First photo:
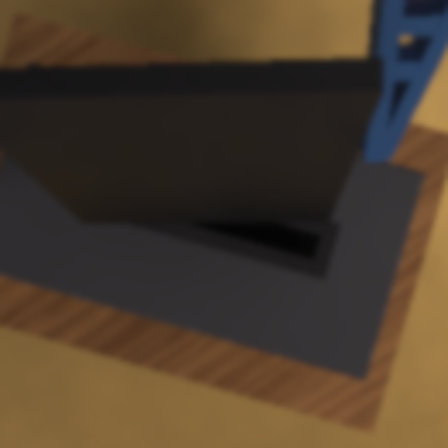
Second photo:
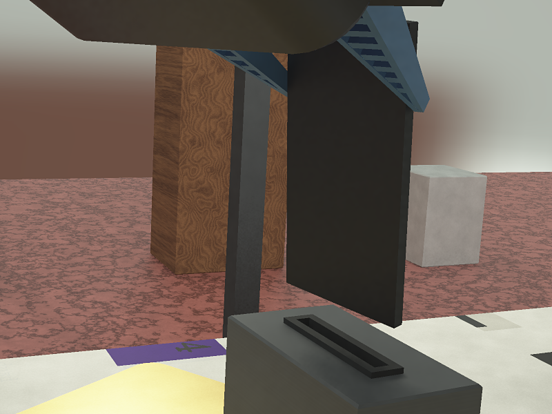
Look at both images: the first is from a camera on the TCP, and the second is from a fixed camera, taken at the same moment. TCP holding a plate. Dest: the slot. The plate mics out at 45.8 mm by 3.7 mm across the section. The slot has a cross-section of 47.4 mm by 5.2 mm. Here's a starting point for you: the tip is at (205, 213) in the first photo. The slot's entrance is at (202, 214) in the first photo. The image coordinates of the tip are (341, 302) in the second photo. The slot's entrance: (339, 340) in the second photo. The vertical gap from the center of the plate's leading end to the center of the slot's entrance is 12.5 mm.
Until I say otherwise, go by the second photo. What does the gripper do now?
Swing the plate's tail end 2 deg to the right and 9 deg away from the viewer, pivoting on its tip. Twist it 16 deg clockwise, as seen from its tail end. Then push it straight in.
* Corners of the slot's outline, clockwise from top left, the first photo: (91, 169), (321, 235), (314, 260), (84, 195)
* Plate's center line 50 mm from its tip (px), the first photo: (186, 158)
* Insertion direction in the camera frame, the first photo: [0.04, -0.01, 1.00]
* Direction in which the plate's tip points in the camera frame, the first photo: [0.11, 0.13, 0.98]
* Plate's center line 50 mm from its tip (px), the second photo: (345, 150)
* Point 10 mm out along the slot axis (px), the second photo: (341, 310)
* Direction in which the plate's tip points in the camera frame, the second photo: [0.00, 0.94, 0.33]
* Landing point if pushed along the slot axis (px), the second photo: (338, 340)
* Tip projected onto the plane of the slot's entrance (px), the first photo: (203, 214)
